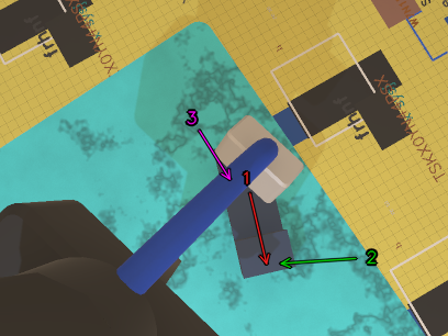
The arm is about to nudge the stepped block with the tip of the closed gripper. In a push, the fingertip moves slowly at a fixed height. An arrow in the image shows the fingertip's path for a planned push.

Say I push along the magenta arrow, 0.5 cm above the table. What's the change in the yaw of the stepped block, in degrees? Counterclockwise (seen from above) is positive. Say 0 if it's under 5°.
0
